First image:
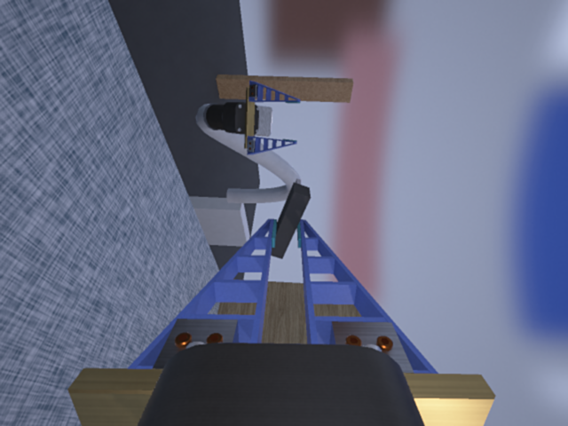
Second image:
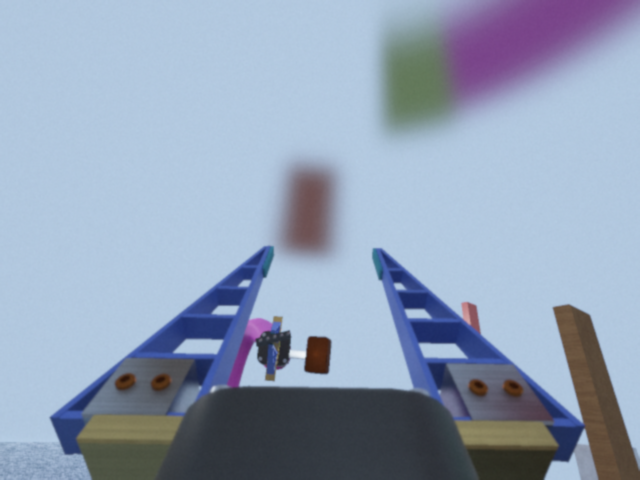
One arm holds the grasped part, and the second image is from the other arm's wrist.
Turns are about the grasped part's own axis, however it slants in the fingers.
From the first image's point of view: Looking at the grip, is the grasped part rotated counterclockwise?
no
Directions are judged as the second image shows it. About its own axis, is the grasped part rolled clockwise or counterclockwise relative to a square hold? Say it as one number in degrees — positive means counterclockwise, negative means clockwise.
+19.4
